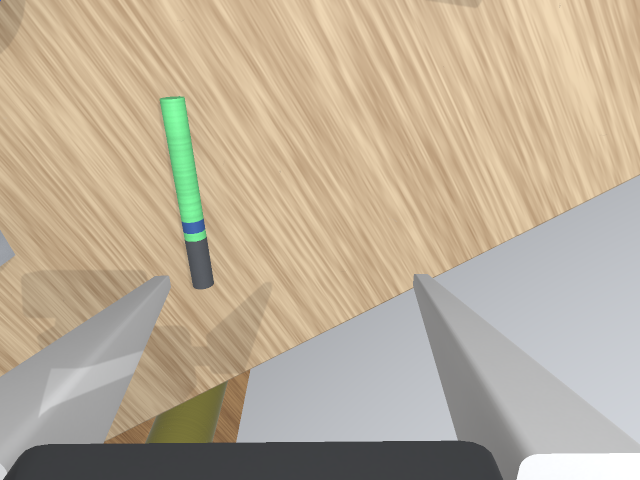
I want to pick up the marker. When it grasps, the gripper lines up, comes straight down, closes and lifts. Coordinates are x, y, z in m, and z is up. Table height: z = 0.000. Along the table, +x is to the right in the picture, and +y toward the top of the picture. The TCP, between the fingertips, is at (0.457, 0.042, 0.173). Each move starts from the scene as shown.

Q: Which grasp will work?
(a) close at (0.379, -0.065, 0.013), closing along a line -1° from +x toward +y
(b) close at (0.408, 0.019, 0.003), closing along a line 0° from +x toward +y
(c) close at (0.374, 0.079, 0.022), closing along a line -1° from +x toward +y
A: (b)

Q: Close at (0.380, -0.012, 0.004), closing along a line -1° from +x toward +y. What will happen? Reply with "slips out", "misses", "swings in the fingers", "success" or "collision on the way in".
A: success

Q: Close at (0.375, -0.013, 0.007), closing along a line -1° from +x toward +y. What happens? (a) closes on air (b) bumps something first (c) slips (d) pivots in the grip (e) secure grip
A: e

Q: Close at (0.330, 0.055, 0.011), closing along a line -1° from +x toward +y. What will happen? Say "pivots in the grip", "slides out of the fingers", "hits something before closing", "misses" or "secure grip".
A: hits something before closing

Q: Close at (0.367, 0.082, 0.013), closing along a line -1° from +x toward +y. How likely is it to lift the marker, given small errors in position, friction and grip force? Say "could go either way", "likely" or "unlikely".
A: could go either way
